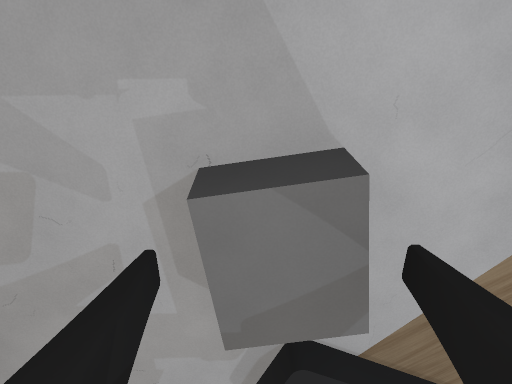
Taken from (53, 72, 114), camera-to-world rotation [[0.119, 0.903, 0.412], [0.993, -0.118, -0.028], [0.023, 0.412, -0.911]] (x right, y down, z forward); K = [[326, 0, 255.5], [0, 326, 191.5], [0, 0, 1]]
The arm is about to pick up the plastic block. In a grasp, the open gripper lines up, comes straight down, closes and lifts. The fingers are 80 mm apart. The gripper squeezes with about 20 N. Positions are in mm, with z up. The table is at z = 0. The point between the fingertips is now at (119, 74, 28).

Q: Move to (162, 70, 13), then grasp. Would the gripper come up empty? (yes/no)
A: yes

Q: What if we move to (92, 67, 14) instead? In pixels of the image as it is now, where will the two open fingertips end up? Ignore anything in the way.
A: (127, 175) and (371, 171)

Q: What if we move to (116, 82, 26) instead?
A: (179, 254) and (426, 249)

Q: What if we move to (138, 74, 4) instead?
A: (184, 268) and (376, 264)

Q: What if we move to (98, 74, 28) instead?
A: (140, 208) and (409, 203)
